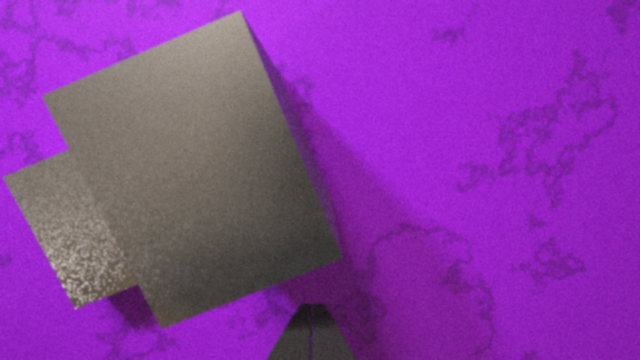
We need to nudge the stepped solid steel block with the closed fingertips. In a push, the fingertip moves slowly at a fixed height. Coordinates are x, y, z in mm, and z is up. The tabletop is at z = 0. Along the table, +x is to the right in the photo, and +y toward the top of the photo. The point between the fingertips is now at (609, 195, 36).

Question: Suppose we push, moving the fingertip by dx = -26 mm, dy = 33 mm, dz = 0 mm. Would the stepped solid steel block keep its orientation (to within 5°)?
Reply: Yes.
